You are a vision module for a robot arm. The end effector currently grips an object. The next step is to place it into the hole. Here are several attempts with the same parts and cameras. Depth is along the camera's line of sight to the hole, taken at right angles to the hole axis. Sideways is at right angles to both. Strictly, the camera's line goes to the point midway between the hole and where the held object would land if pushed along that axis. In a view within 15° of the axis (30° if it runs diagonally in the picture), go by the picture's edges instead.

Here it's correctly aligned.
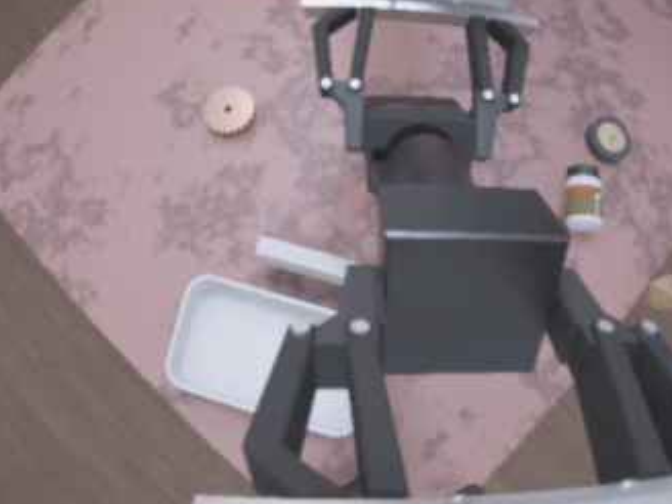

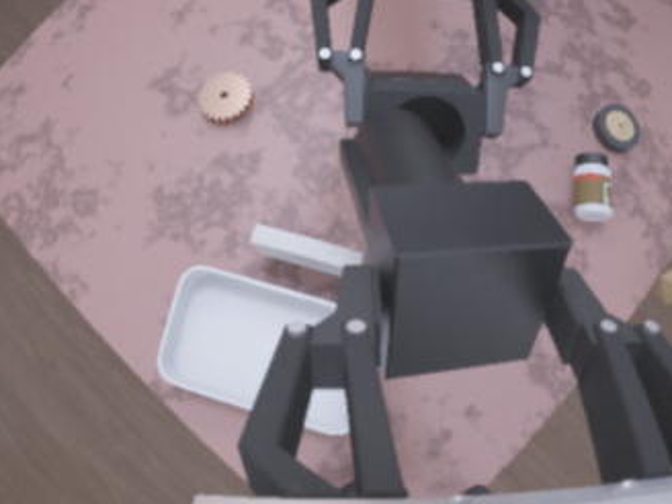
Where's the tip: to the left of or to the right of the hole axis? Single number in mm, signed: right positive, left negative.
-18

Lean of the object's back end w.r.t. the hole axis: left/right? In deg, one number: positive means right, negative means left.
6
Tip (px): (391, 144)

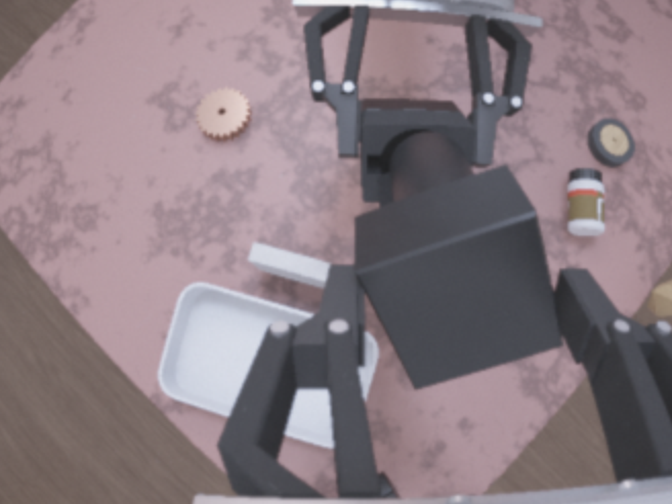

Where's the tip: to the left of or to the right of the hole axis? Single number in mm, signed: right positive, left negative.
5

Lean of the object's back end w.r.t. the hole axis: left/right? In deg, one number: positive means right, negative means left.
-1
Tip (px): (428, 167)

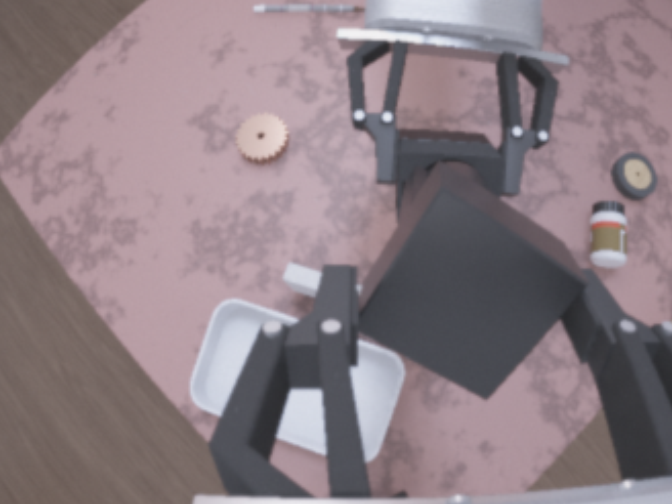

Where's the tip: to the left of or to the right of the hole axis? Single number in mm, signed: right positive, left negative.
1

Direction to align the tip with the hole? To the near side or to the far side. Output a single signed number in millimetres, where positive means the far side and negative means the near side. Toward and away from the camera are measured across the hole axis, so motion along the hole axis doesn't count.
2

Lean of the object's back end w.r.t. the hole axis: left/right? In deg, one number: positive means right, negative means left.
-3
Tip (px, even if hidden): (453, 197)

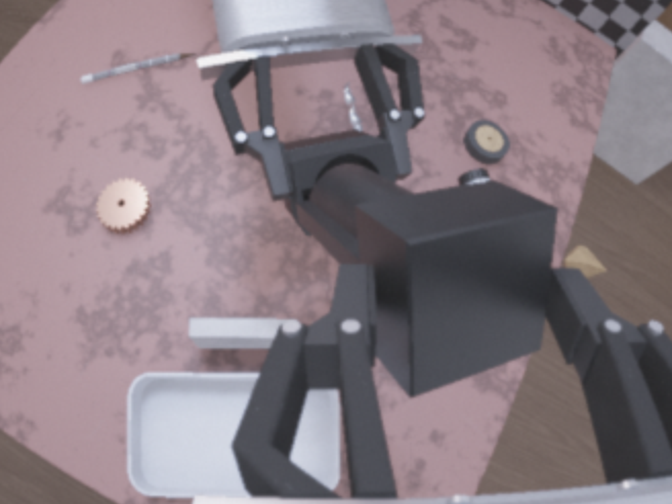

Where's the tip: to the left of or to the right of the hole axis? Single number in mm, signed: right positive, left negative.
-9

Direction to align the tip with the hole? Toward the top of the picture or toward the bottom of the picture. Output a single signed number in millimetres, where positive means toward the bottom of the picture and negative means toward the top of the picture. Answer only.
0

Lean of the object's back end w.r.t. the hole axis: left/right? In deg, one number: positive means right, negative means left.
4
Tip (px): (345, 201)

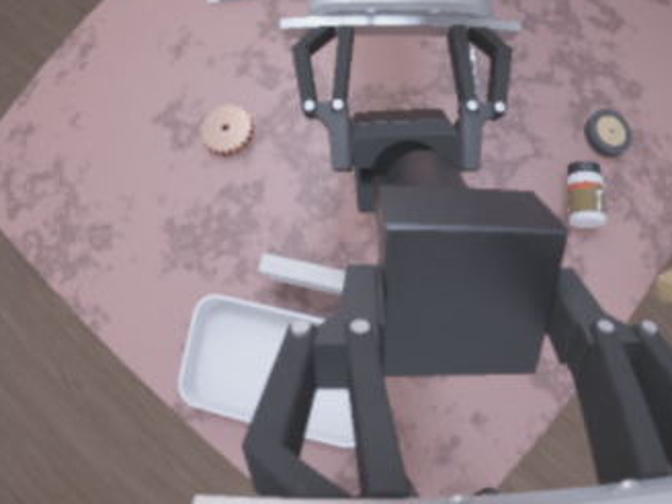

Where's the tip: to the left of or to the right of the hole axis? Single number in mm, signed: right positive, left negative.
6

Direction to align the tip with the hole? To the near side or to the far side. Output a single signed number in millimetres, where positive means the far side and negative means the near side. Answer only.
-2

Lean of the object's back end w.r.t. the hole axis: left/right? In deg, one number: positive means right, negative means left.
2
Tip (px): (422, 185)

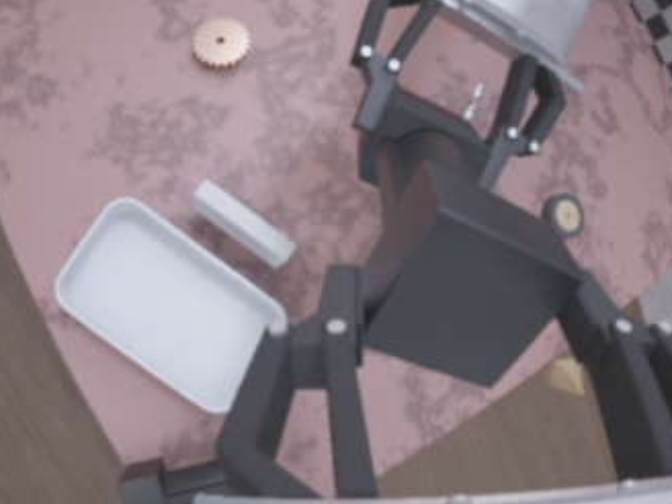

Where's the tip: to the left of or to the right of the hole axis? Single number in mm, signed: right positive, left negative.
0

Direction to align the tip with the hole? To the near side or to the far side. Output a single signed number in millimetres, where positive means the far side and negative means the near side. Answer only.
0

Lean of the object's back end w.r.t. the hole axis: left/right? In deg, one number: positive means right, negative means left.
0
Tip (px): (425, 166)

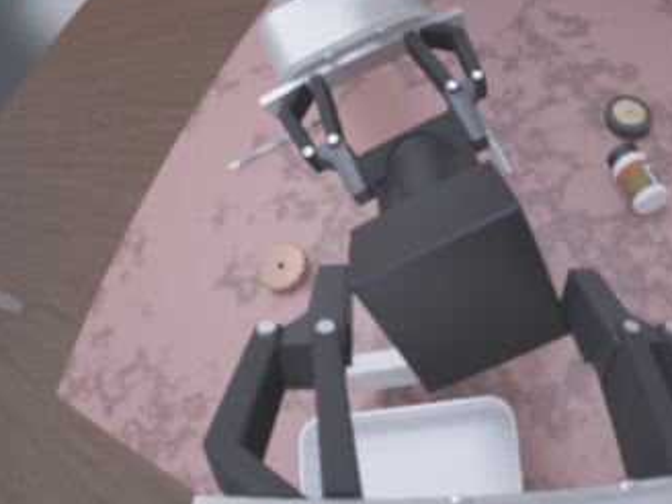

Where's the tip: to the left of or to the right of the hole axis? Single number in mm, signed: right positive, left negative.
0

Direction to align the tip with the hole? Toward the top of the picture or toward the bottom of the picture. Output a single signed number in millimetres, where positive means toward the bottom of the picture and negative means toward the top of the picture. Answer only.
0

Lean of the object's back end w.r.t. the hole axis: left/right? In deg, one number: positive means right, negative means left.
3
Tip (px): (424, 169)
